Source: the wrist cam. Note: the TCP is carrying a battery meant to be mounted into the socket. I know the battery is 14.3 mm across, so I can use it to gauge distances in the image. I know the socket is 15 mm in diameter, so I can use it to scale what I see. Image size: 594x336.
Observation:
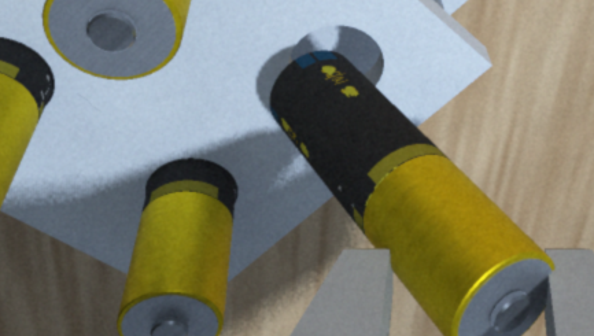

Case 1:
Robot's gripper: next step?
Tilt the battery's tail end 24 degrees to the left and 3 degrees further from the camera, pivoting on its leading end. Move the battery 3.8 mm to the right and 0.9 mm nearer to the camera. Then slide it straight in.
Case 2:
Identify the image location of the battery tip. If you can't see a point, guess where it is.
(312, 90)
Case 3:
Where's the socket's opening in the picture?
(336, 65)
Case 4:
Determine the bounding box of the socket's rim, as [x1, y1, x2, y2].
[288, 25, 383, 103]
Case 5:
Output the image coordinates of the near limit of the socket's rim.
(335, 25)
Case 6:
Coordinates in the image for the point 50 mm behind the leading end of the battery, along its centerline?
(507, 307)
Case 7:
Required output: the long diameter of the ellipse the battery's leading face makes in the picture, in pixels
94 px
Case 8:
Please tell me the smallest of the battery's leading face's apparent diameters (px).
72 px
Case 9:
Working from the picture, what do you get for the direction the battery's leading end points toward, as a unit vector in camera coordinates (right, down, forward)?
[-0.56, -0.43, 0.71]
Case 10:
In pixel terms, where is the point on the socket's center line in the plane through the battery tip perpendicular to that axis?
(338, 84)
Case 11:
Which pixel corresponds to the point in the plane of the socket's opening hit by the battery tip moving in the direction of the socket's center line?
(312, 71)
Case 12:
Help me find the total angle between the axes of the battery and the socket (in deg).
24 degrees
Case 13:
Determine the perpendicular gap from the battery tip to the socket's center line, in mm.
4.0 mm
